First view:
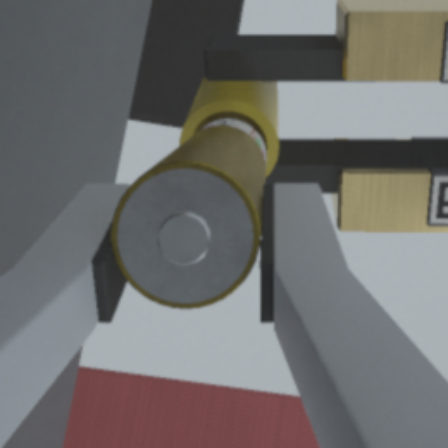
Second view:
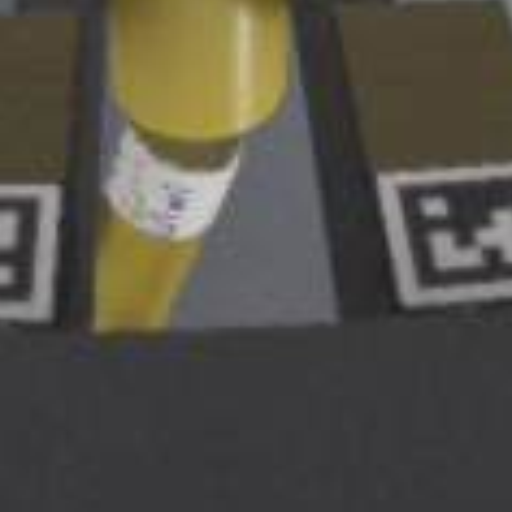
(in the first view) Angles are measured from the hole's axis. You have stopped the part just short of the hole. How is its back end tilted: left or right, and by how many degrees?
Left, 3°

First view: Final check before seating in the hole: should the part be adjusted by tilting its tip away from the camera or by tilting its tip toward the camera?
It should be adjusted by tilting its tip 16° toward the camera.

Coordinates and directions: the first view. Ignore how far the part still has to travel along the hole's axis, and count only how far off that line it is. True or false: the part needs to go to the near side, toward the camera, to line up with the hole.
False

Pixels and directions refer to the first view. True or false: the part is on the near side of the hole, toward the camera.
True

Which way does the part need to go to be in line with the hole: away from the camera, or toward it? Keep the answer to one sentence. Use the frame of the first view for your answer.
It needs to go away from the camera.
